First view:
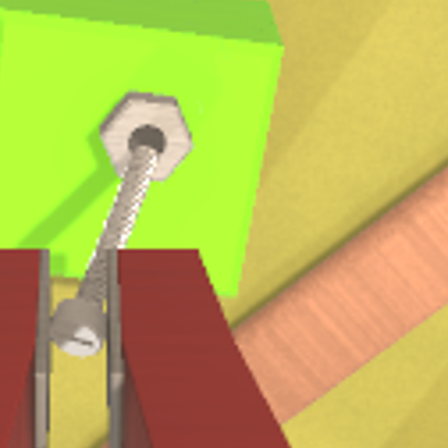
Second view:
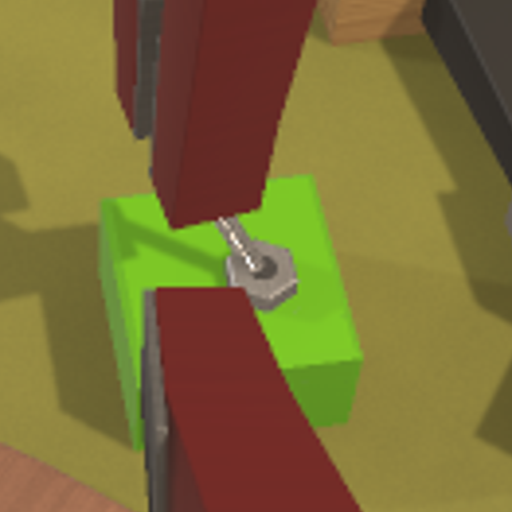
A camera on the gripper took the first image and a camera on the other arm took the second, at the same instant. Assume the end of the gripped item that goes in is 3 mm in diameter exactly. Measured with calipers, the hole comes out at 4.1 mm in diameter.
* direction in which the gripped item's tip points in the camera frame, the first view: [0.29, -0.72, 0.63]
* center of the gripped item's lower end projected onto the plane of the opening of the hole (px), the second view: x=254, y=268
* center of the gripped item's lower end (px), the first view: x=146, y=155
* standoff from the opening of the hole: 1 mm
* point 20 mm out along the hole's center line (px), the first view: x=154, y=215
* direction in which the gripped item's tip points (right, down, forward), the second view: [0.46, 0.61, 0.64]
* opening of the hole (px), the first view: x=147, y=143
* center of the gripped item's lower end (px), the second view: x=254, y=265
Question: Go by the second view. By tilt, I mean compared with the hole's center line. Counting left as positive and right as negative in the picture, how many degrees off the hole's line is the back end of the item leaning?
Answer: 29°
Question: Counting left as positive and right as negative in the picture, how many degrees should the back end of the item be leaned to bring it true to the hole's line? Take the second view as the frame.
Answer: -29°
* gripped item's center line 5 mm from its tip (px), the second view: x=239, y=241
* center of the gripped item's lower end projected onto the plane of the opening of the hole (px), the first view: x=146, y=152
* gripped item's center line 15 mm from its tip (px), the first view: x=107, y=255
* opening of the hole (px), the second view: x=262, y=267
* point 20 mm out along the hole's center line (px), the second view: x=275, y=177
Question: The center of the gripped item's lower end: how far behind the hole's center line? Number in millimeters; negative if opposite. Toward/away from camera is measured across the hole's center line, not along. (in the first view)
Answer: +1
